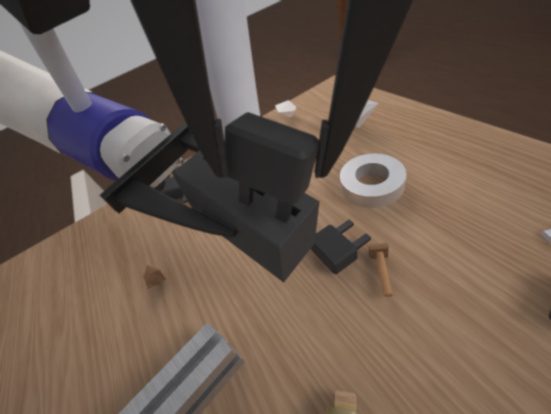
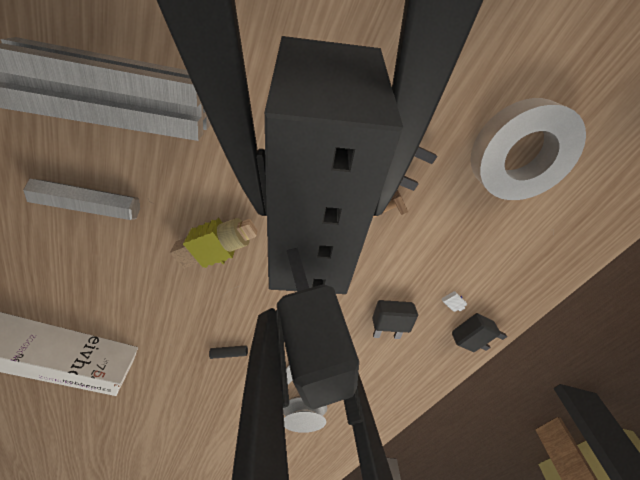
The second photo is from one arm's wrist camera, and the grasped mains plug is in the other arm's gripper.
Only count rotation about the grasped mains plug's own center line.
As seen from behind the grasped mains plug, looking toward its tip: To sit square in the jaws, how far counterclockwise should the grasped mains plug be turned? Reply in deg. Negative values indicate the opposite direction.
28
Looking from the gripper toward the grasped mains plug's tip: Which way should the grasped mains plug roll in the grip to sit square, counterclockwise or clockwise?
counterclockwise
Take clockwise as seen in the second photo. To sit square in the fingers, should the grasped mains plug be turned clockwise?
no
